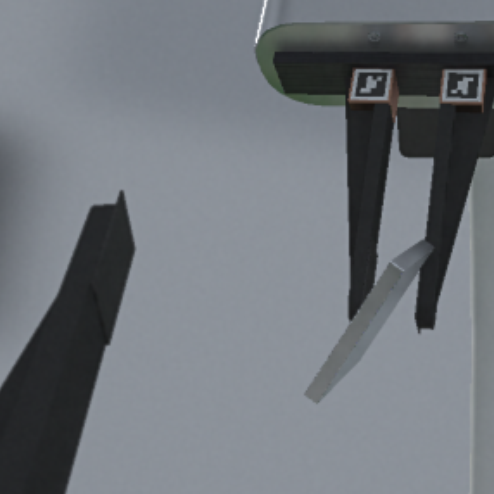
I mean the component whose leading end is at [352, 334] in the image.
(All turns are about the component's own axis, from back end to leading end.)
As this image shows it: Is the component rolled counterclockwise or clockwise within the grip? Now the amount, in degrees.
31° clockwise
